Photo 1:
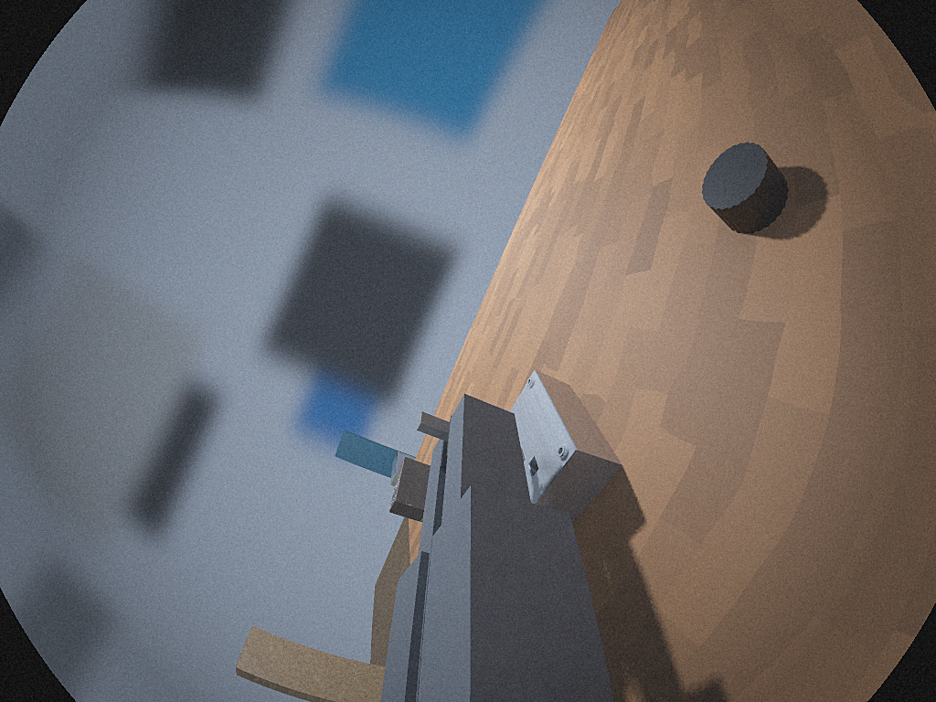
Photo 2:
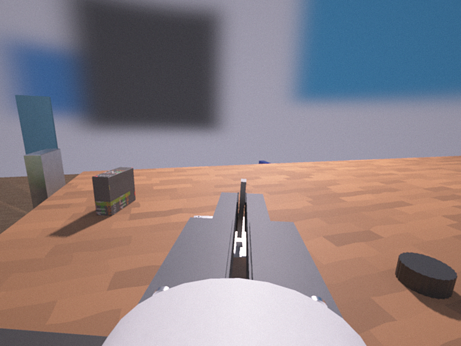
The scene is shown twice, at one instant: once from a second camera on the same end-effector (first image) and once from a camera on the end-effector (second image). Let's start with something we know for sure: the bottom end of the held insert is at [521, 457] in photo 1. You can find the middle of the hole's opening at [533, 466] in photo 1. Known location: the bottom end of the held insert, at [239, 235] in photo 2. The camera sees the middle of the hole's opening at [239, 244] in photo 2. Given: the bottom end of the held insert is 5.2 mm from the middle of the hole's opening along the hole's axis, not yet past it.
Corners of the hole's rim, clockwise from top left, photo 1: [534, 457], [538, 468], [532, 476], [528, 464]
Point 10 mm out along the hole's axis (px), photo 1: [512, 460]
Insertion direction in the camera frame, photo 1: [0.90, 0.38, 0.20]
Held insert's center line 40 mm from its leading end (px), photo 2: [243, 187]
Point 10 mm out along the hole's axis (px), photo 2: [239, 232]
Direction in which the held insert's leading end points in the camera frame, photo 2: [-0.06, 0.96, 0.27]
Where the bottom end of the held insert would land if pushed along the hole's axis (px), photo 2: [239, 241]
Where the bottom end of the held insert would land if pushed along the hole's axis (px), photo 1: [531, 460]
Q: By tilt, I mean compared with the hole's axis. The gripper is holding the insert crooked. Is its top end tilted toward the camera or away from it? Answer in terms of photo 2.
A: toward
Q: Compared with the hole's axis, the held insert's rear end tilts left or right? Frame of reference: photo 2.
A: Right
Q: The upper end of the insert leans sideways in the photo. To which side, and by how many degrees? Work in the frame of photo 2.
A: Right, 2°
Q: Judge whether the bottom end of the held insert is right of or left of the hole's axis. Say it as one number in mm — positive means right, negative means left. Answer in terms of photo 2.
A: -0.2
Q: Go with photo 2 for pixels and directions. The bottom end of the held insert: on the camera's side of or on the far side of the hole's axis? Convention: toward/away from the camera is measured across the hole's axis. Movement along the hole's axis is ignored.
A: Far side
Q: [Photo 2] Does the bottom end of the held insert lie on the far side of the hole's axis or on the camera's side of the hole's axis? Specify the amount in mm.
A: Far side, 4.2 mm
